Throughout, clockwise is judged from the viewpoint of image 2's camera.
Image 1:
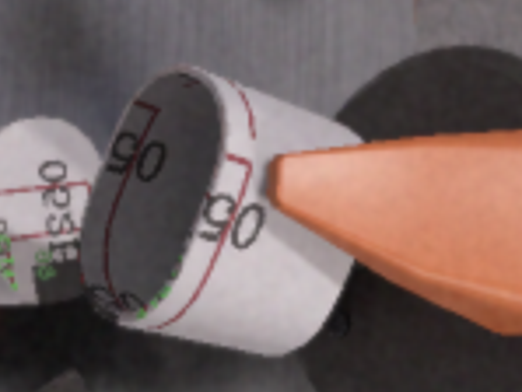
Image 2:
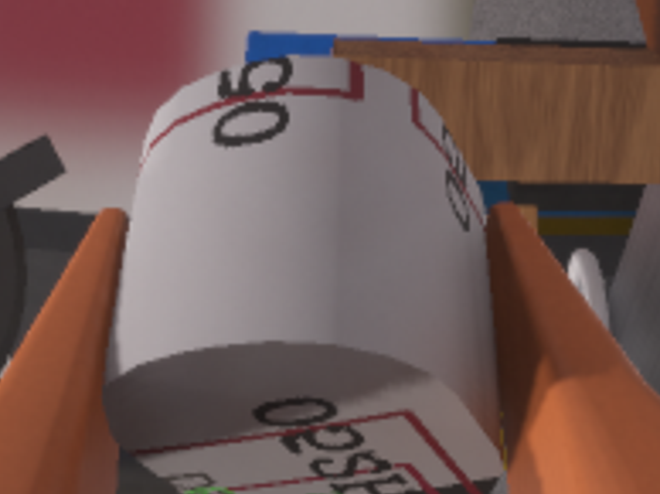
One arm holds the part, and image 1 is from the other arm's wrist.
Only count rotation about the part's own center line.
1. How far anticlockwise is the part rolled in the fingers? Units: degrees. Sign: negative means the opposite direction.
26
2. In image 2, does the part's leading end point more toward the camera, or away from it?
away
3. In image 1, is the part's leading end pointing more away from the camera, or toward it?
toward
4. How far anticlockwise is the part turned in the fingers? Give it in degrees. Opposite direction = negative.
26
